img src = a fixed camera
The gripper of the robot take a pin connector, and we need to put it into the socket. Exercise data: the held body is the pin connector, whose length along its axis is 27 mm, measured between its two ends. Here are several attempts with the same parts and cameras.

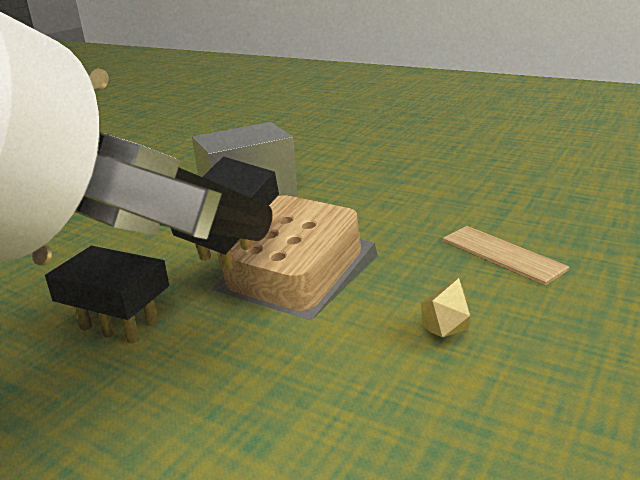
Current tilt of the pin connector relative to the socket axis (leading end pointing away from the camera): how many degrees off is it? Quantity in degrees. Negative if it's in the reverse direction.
+10

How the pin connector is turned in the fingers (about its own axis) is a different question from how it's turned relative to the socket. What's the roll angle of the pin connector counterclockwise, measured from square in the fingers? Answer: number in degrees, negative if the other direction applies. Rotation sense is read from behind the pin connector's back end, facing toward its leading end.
0

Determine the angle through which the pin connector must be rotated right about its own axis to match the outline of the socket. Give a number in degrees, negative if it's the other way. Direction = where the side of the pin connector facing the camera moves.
0

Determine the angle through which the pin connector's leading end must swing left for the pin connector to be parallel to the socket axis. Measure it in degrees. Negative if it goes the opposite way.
0

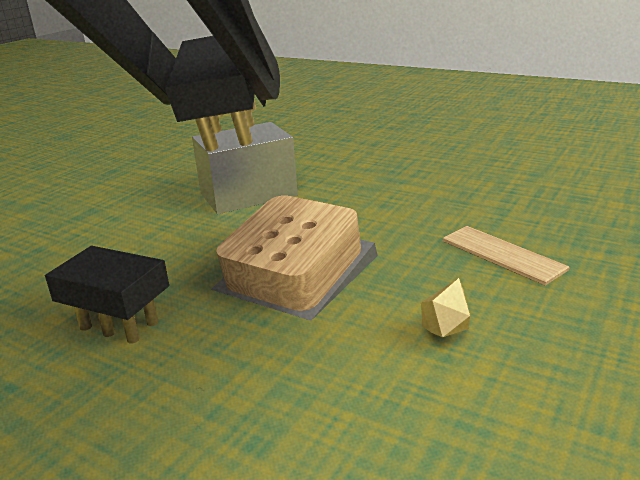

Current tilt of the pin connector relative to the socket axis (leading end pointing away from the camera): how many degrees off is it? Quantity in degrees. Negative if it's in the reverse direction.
+4

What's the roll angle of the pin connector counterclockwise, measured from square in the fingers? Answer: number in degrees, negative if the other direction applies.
+11

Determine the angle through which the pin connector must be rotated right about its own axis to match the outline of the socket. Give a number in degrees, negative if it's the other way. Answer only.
-32

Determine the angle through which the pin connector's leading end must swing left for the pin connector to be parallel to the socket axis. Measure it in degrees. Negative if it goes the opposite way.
+3

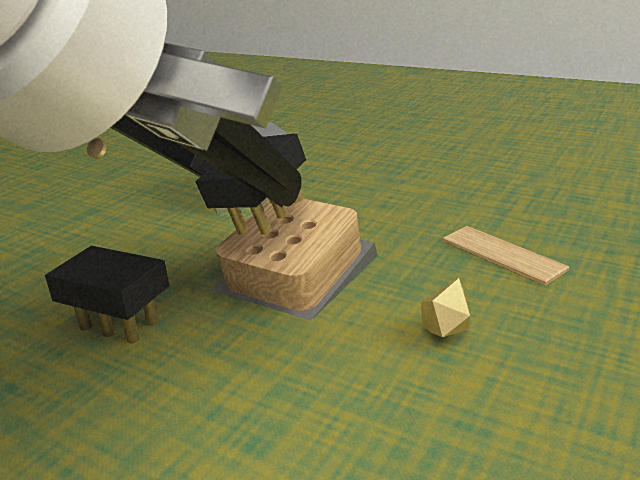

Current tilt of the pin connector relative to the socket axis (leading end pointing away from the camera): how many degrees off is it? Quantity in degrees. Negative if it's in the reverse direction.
-8

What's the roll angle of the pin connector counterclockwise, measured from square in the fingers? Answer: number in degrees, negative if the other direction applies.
+2

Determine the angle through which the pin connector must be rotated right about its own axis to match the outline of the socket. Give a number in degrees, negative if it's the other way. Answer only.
-2

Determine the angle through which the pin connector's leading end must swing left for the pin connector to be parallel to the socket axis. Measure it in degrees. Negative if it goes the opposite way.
+9

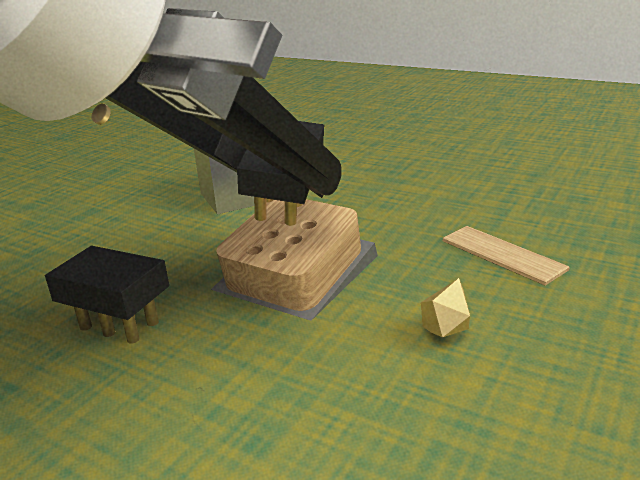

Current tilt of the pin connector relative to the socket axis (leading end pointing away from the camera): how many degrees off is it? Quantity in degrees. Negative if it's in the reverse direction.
+8

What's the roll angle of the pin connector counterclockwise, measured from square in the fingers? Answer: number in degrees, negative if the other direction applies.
+24

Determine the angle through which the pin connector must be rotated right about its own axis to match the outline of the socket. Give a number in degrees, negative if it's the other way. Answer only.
-20

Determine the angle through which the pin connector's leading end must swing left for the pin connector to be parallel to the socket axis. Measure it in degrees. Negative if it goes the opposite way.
-9

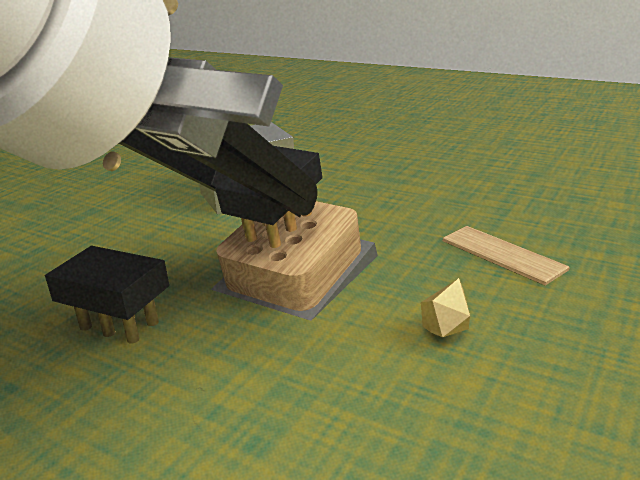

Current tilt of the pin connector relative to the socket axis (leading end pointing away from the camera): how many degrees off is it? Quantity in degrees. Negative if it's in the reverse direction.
0

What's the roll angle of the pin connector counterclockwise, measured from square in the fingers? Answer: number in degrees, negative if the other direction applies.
0

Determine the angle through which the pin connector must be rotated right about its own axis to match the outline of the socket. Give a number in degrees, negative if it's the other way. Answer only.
0

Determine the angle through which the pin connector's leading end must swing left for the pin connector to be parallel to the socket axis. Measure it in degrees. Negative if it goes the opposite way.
0

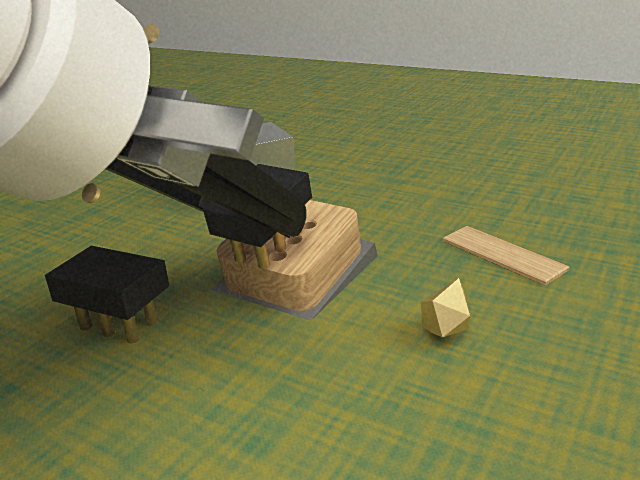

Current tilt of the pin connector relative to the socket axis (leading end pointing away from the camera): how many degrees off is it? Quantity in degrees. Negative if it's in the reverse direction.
0

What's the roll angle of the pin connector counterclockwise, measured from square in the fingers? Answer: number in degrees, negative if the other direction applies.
0

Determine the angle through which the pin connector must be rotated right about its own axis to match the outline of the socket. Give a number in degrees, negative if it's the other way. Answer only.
0

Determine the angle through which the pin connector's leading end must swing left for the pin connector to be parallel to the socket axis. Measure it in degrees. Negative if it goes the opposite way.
0

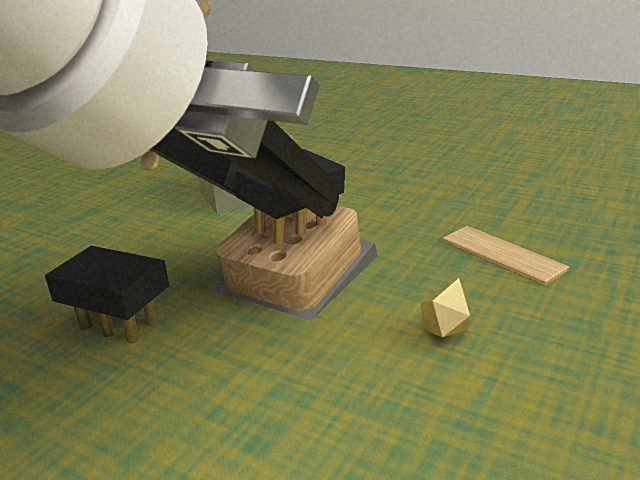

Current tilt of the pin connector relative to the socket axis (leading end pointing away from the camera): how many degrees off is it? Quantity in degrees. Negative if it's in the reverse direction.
-4

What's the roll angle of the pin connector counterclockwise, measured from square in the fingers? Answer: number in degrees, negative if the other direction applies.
-16

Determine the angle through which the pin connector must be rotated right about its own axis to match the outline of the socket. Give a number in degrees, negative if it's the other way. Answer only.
+15

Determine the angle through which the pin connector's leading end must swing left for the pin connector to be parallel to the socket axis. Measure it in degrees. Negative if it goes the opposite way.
-10
